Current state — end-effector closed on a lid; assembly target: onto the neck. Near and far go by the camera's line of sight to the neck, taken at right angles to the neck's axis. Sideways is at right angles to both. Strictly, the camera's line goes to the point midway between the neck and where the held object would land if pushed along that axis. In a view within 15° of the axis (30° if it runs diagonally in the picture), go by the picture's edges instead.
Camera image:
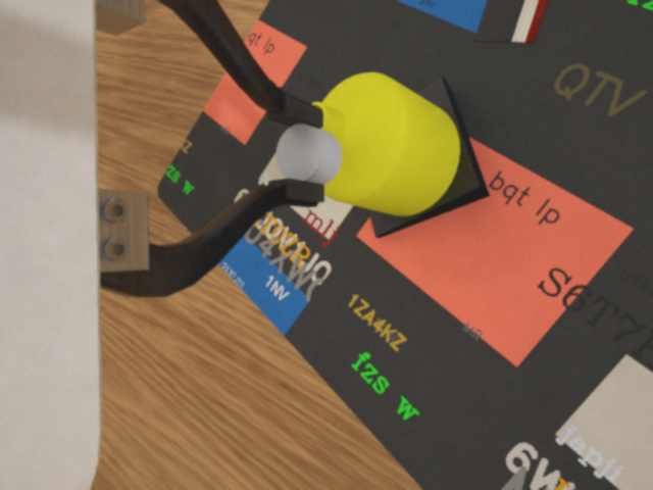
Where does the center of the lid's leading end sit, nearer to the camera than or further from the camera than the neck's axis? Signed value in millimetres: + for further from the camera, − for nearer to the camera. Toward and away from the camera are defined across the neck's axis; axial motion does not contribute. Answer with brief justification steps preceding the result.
Leading end at (319, 158), neck at (312, 120)
Gap along the axis ≈ 4.5 mm
Pushed straight on, it lands at (328, 161)
Its miss has a component of 28.5 px nearer to the camera
Scale that way ≈ 1.82 px/mm
Offset = 28.5 / 1.82 = 15.7 mm
=> -15.7

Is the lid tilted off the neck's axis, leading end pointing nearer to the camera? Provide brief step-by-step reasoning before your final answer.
If it were straight, the lid would be seen about 47° from end-on
It's seen about 37° from end-on
Its tail end leans 47 - 37 = 10° nearer to the camera, so its leading end points further from the camera
=> No

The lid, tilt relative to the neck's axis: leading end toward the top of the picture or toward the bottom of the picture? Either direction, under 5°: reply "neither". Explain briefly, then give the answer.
Leading end at (319, 158)
10 mm back along its center line: (302, 154)
If it were straight, that would be at (299, 152)
The difference has a component of 1.1 px toward the bottom of the picture
At about 2.96 px/mm, that's 1.1 / 2.96 = 0.4 mm
Its tail end leans asin(0.4 / 10) = 2° that way, so its leading end points toward the top of the picture
=> neither

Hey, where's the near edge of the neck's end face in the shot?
(324, 124)

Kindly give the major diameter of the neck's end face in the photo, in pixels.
39 px

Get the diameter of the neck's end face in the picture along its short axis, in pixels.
25 px

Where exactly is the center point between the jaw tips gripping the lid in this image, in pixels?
(313, 157)

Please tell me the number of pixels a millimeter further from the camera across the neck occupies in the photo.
1.7

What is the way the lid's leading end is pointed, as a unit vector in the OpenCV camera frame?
[0.57, -0.01, 0.82]

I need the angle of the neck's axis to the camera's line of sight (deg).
49°

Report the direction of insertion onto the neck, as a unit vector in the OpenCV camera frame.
[0.68, 0.09, 0.73]
